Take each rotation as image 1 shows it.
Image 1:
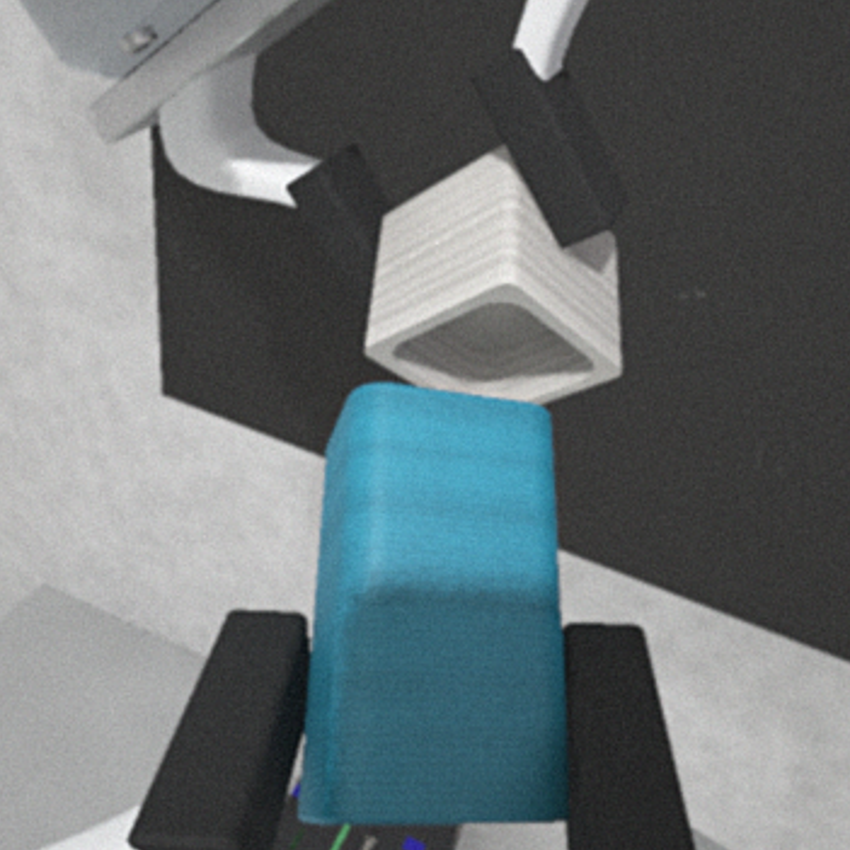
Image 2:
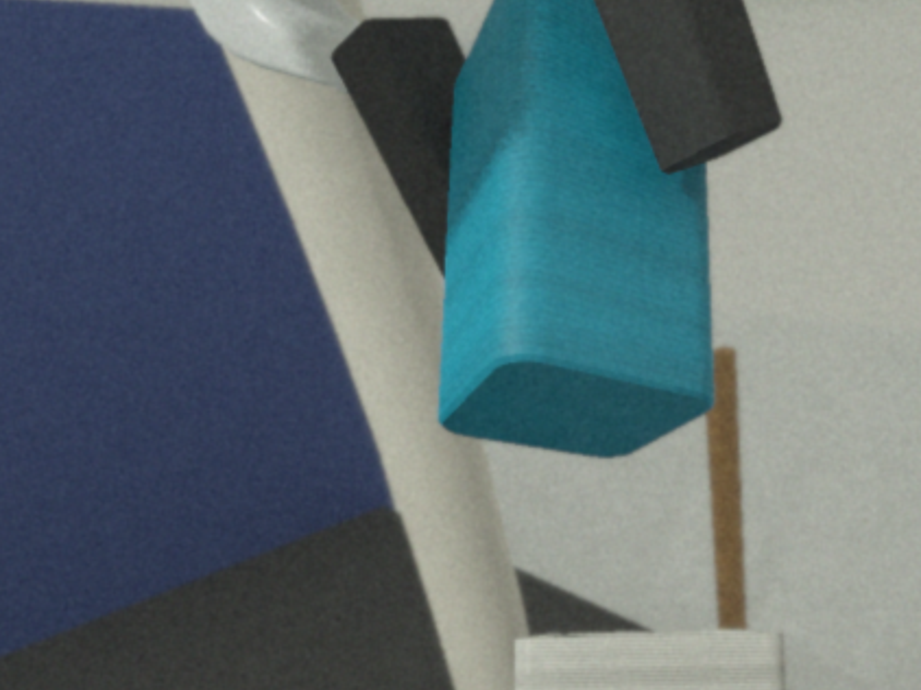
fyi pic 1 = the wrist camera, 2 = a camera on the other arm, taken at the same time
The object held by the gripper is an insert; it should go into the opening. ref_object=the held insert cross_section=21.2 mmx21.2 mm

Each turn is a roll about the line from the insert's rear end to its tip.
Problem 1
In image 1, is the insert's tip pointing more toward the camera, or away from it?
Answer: Away

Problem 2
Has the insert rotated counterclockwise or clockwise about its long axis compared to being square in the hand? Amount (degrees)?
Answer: Clockwise, 18°

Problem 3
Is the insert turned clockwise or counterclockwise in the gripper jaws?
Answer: Clockwise
